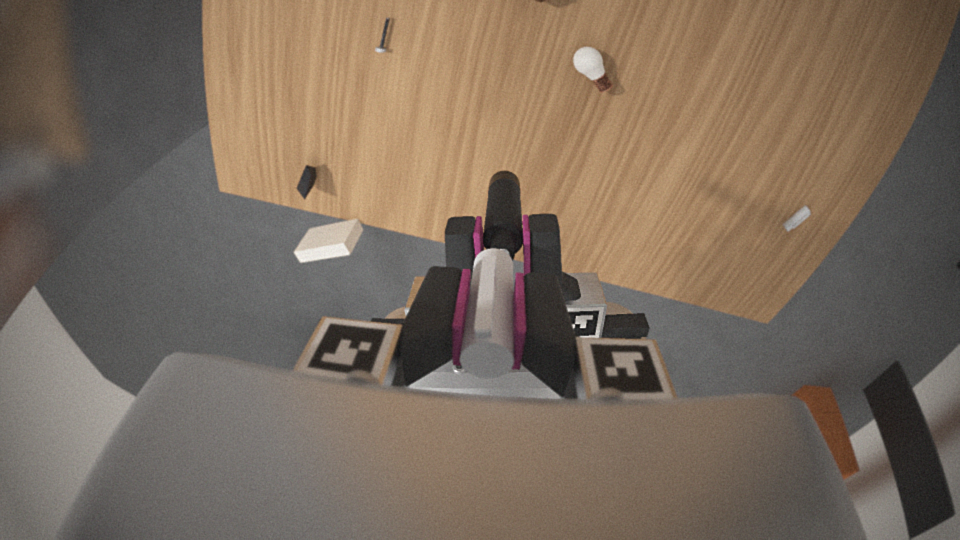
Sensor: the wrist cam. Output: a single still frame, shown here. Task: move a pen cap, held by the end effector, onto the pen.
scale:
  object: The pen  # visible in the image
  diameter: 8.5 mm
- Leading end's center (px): x=493, y=264
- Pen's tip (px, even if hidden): x=502, y=265
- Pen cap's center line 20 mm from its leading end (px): x=490, y=307
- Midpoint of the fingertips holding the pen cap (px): x=491, y=289
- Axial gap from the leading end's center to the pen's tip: 0 mm
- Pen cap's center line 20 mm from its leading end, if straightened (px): x=490, y=307
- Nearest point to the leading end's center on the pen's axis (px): x=502, y=265

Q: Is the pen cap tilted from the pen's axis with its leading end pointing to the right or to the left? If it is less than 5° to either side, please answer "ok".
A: ok

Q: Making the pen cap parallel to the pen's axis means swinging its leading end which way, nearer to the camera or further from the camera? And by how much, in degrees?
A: 0°
